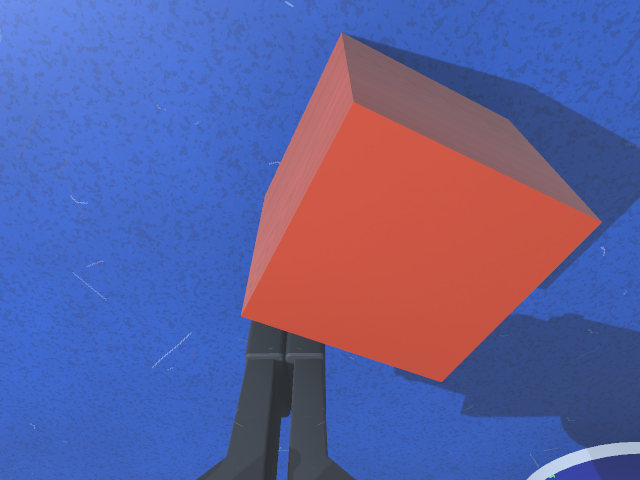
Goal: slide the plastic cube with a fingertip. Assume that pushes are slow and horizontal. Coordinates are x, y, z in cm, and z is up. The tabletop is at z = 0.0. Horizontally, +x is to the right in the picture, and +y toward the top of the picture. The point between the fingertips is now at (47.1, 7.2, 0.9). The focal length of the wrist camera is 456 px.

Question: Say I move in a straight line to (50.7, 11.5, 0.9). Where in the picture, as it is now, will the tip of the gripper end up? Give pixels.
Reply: (437, 191)

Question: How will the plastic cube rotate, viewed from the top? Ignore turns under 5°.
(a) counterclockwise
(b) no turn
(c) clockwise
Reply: a

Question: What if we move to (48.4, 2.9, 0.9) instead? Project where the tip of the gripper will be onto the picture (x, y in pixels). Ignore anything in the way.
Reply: (336, 407)
